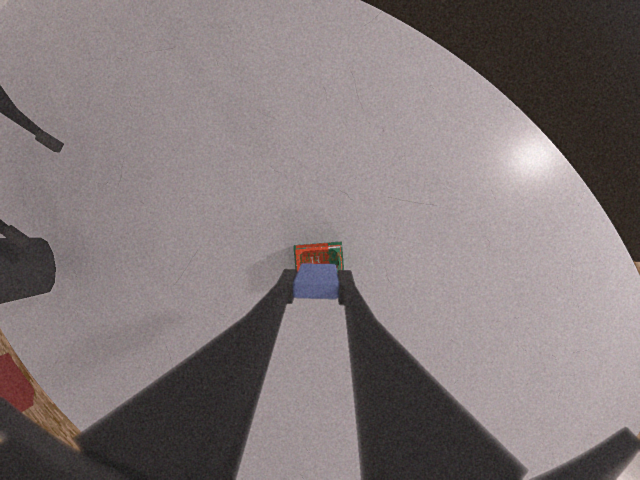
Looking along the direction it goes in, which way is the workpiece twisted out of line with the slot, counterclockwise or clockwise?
It's twisted 6° clockwise out of line.

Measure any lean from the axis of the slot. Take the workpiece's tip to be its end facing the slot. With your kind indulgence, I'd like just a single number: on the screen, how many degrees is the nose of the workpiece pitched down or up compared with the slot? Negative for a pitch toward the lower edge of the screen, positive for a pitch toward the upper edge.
+7°

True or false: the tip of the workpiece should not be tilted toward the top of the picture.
True
